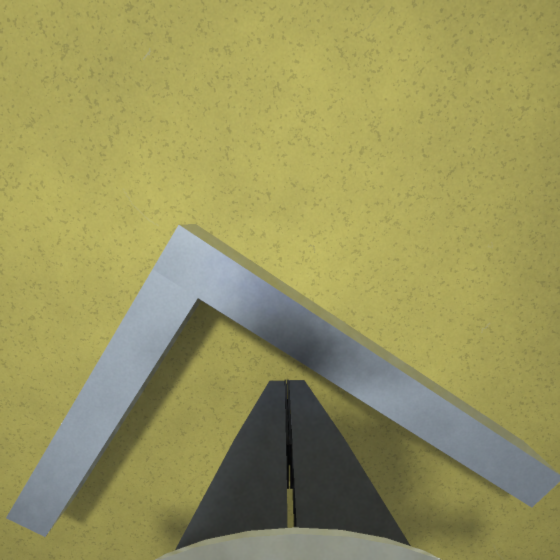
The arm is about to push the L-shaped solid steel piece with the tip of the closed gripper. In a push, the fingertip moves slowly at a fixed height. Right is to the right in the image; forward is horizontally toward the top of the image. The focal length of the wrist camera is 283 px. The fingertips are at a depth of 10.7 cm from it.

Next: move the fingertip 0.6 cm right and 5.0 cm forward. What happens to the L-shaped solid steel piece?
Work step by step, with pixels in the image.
The push goes from [287, 397] to [306, 268].
In the image, it goes mostly up.
The center of mass is at [256, 383].
The push's line passes right of the center of mass.
Pushing up, right of the center of mass, turns it counterclockwise.
Answer: It slides, and turns counterclockwise by about 15° (seen from above).

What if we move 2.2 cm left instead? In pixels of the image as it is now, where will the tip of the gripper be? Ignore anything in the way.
[229, 397]

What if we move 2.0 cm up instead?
[288, 436]

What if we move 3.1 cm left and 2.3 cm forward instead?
[201, 339]

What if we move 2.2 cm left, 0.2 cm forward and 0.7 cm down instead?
[231, 383]
